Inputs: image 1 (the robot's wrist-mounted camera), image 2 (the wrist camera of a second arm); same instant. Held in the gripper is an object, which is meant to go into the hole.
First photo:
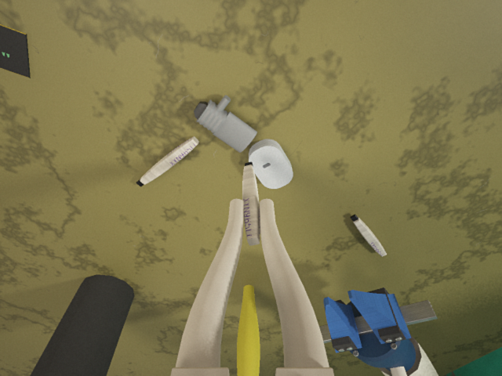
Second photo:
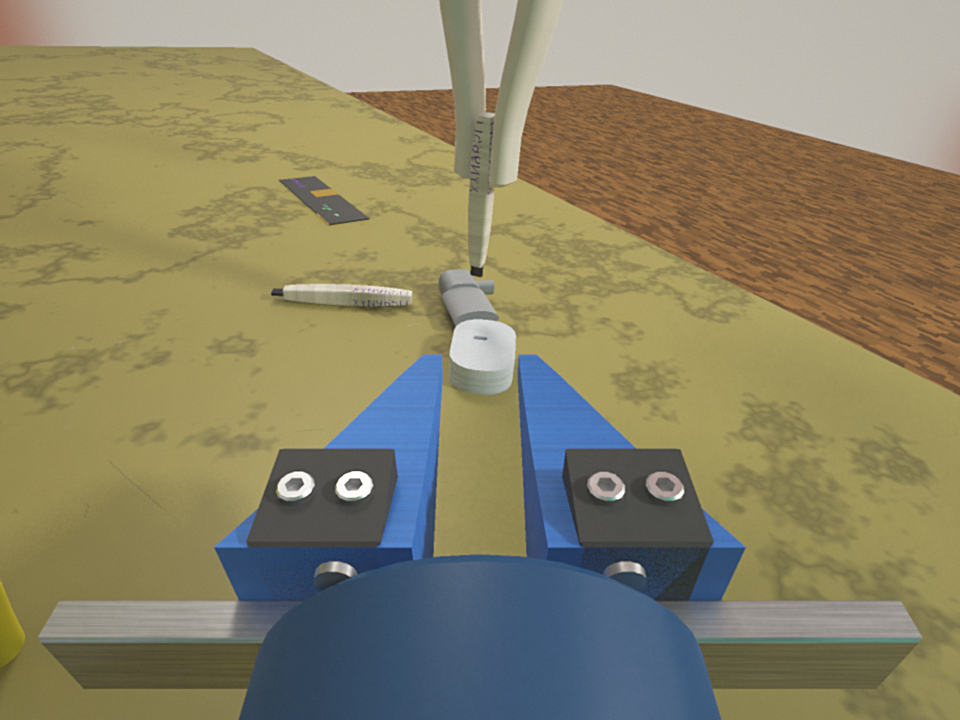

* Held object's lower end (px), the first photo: (248, 163)
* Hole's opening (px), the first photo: (266, 165)
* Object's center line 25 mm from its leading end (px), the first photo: (250, 186)
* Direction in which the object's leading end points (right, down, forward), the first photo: [-0.04, -0.66, 0.75]
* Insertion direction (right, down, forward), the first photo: [0.00, -0.59, 0.81]
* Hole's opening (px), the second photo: (479, 337)
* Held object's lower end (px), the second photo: (476, 275)
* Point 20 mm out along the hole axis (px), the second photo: (483, 296)
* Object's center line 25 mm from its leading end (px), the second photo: (479, 223)
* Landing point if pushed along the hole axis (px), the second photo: (473, 315)
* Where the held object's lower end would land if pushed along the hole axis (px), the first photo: (248, 149)
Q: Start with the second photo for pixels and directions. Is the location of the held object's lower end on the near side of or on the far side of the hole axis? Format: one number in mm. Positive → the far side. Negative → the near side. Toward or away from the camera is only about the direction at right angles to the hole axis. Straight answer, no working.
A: 19.6
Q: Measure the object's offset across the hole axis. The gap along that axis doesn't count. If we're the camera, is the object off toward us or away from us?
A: away from us
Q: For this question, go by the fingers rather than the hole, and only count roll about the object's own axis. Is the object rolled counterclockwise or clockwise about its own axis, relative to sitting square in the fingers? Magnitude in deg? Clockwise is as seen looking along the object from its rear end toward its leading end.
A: Hard to tell from this view: probably between 2° clockwise and 32° counterclockwise. I'd look again from closer, or from another side.
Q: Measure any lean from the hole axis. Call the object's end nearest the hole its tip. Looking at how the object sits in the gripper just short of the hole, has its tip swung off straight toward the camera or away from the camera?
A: Its tip has swung 5° away from the camera.
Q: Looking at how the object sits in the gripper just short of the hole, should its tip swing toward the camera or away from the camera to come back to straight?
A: Its tip should swing 5° toward the camera.
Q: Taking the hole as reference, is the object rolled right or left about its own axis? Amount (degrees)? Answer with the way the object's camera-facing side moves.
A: Hard to tell from this view: probably between 24° left and 10° right. I'd look again from closer, or from another side.
